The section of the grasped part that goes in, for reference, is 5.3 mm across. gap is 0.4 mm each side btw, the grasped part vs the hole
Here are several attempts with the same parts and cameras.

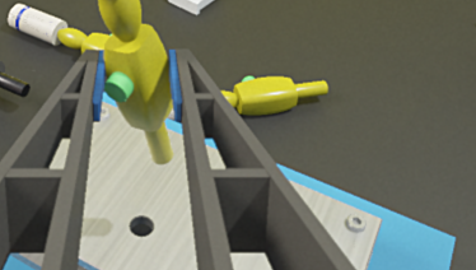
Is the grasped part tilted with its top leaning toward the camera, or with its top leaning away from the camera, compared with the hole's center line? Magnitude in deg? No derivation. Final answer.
0°
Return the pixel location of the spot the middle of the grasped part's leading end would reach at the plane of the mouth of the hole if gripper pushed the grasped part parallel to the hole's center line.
(160, 226)

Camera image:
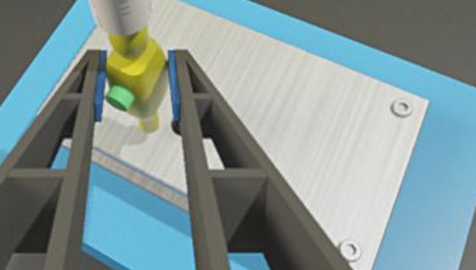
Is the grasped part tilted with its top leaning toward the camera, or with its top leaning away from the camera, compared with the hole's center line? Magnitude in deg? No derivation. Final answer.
0°
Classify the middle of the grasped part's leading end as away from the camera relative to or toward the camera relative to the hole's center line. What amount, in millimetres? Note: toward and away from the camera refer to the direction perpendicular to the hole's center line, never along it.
toward, 1 mm
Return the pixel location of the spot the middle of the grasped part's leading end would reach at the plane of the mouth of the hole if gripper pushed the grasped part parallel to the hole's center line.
(151, 133)

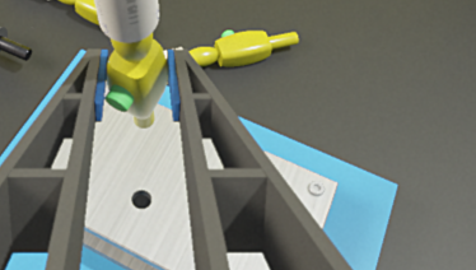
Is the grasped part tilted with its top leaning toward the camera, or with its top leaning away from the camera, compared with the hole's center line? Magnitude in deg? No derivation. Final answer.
toward, 11°
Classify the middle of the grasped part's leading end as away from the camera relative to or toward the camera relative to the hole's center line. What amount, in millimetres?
toward, 4 mm
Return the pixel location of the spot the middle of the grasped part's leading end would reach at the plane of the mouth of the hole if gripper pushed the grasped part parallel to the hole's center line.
(142, 211)
